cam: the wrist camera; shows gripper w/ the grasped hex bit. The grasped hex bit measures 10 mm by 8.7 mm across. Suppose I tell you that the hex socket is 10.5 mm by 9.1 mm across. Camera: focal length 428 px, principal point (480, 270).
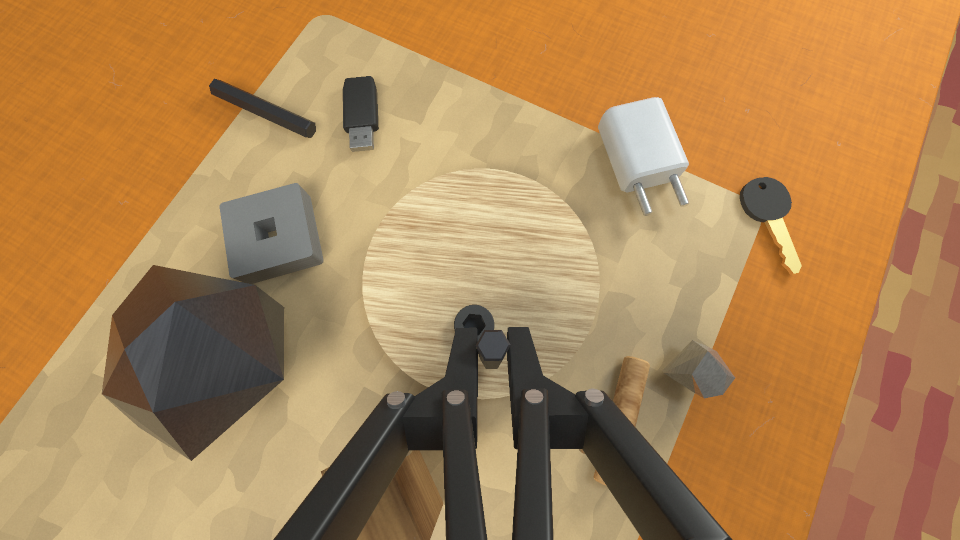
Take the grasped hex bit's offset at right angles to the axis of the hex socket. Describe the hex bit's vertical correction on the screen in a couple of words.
Move it up

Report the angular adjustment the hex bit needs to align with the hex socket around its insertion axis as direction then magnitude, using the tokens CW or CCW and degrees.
CW 7

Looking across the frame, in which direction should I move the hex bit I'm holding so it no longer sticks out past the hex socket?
To the left.

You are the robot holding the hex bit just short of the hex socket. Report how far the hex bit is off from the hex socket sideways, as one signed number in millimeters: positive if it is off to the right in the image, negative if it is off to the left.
+7.5 mm
